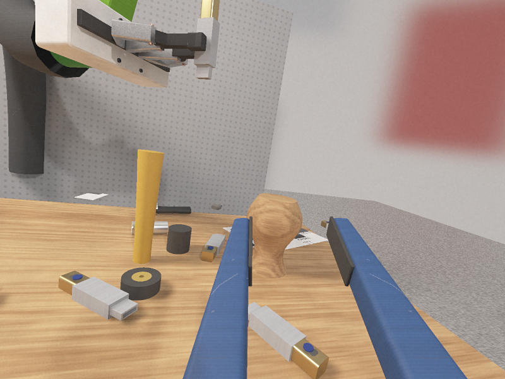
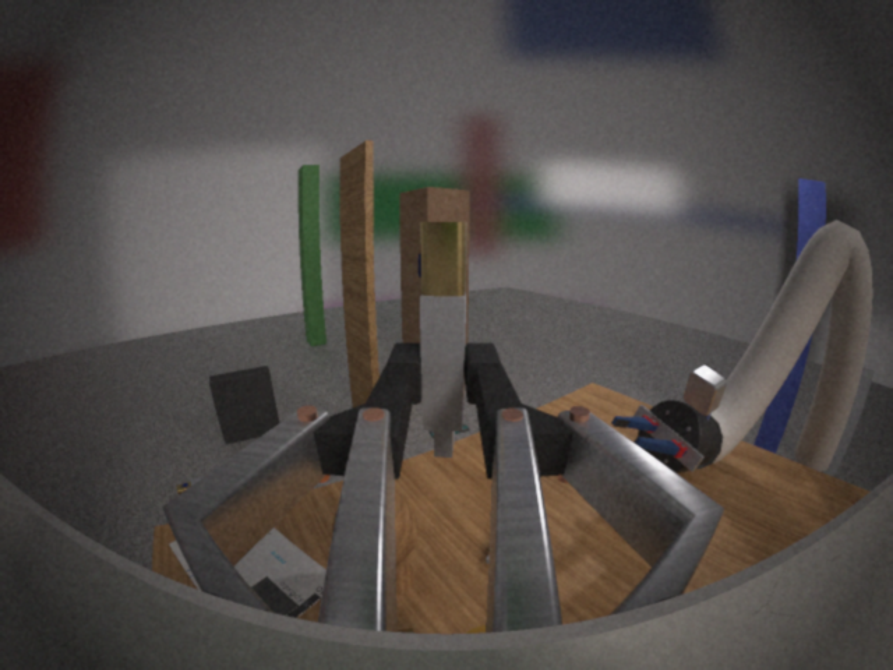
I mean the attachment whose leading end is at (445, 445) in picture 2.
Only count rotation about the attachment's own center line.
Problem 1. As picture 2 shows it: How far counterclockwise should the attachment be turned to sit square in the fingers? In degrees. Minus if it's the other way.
+5
